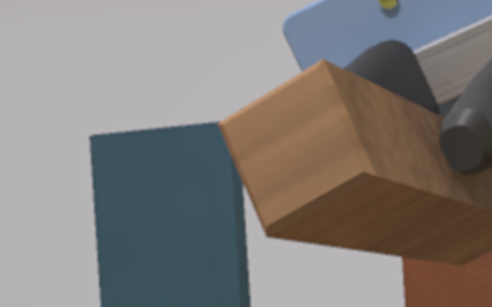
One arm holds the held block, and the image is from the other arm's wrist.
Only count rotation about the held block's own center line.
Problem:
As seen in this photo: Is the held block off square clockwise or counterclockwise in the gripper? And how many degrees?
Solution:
counterclockwise, 6°

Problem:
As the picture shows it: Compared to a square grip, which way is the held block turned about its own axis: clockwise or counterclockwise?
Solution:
counterclockwise

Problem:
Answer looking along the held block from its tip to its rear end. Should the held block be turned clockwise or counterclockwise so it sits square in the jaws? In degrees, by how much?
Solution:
clockwise, 6°
